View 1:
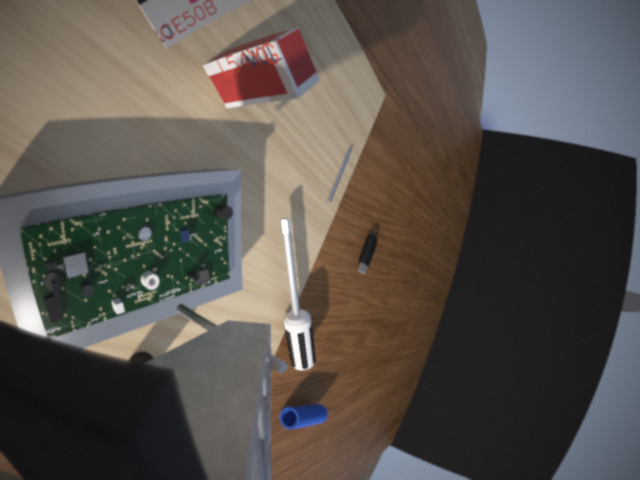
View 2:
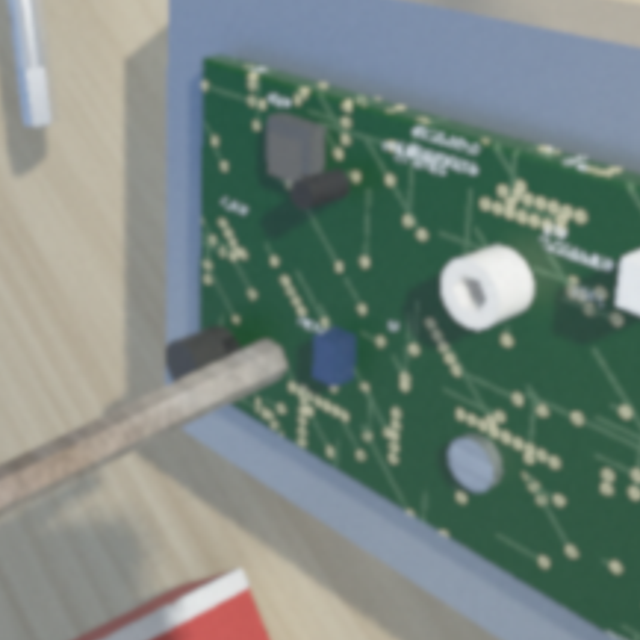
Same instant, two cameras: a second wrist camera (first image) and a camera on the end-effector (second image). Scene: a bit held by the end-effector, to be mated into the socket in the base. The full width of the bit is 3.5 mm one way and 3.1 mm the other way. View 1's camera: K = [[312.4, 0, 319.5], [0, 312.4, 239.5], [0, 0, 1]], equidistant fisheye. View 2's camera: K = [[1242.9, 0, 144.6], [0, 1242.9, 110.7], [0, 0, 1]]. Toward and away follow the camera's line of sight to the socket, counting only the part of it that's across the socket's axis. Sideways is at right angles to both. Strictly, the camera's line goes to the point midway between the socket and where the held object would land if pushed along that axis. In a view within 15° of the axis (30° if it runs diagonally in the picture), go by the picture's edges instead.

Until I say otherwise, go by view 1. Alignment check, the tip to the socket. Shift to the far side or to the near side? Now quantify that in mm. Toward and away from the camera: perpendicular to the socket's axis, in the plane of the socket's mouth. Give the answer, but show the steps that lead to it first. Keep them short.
View 1: tip at x=180, y=307, socket at x=152, y=282
View 2: tip at x=274, y=357, socket at x=470, y=293
Let g be the gap along the axis, d the offset away from view 1's camera, and s the offset downward in view 1
s ≈ 1.0 mm
In view 1 it looks 14.4 mm out along the axis: 0.5 g + 0.86 d - 0.01 s = 14.4
In view 2 it looks 17.4 mm out along the axis: 0.68 g + 0.03 d - 0.74 s = 17.4
Solving: g = 26.6 mm, d = 1.3 mm
=> 1.3 mm to the near side
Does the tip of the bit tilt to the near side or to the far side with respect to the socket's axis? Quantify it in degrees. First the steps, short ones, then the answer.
If it were straight, the bit would be seen about 37° from end-on
It's seen about 34° from end-on
Its back end leans 37 - 34 = 3° to the near side, so its tip points to the far side
=> 3° to the far side
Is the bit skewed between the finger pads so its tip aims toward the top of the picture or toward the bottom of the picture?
Down
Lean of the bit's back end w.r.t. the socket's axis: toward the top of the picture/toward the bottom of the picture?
Up
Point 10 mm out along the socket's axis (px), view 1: x=161, y=289
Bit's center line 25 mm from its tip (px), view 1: x=216, y=330
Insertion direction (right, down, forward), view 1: [-0.79, -0.21, 0.57]
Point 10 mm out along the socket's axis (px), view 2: x=402, y=320
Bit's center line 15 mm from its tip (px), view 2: x=136, y=424
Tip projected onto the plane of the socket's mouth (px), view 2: x=471, y=280
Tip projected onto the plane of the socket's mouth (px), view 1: x=152, y=285
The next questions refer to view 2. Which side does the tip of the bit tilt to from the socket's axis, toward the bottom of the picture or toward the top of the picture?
Up
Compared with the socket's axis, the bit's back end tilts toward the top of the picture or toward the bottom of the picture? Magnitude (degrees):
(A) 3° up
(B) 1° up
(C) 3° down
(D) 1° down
C
